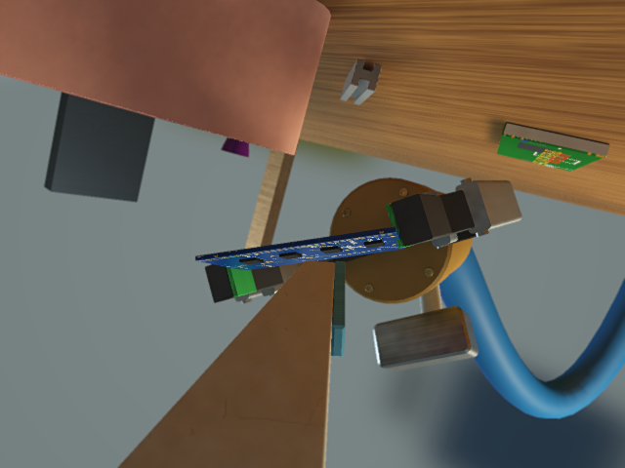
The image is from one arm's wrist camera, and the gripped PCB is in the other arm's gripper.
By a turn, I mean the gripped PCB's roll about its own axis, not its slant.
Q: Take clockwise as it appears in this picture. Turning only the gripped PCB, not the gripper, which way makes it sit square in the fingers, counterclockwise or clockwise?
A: Counterclockwise
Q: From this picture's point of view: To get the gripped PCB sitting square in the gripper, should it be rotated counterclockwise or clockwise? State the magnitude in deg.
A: Counterclockwise, 7°
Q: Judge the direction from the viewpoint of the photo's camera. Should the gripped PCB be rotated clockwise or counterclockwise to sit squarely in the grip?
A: Counterclockwise
